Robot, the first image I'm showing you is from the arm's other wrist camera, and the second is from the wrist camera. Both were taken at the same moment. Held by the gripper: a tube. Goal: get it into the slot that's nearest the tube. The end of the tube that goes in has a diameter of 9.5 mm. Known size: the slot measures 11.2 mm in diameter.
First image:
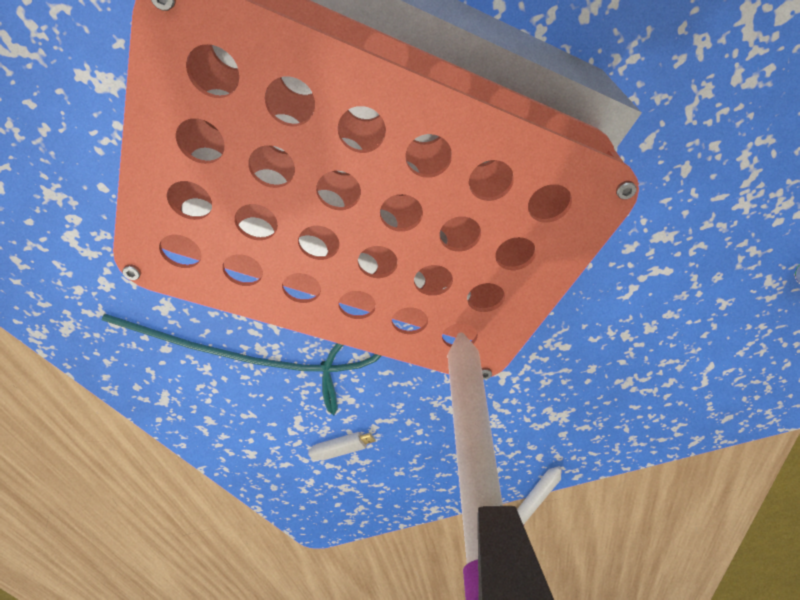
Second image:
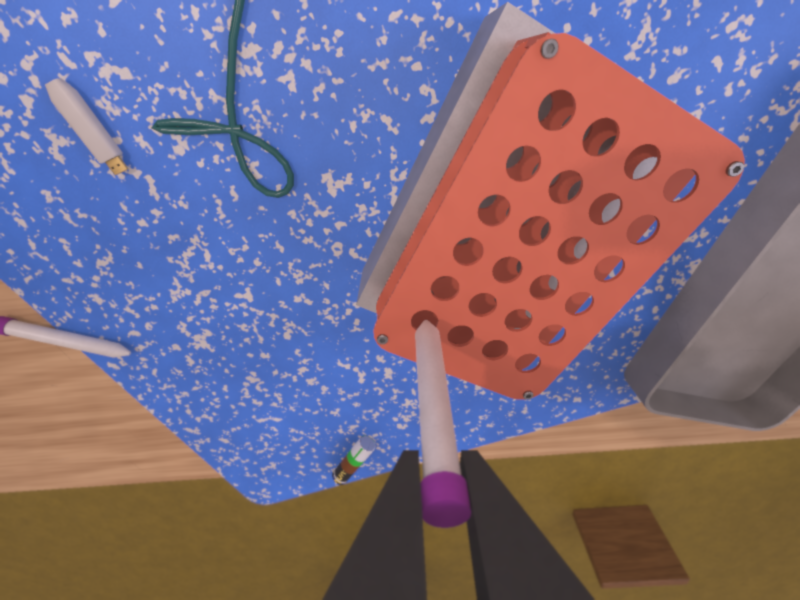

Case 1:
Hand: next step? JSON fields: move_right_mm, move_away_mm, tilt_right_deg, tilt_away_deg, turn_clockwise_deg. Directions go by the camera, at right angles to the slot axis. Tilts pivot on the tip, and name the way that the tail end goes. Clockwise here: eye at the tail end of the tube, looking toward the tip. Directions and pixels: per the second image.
{"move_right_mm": -0.5, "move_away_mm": -0.4, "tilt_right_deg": 0, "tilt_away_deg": 0, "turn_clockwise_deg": 0}
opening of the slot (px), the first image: (459, 336)
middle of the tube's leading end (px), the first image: (460, 335)
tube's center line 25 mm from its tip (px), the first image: (468, 398)
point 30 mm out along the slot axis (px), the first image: (469, 413)
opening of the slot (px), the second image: (424, 321)
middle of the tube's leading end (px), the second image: (425, 322)
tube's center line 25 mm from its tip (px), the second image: (430, 362)
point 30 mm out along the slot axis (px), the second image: (429, 371)
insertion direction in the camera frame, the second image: [0.00, -0.52, 0.86]
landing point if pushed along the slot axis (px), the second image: (425, 322)
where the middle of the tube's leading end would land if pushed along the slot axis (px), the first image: (460, 334)
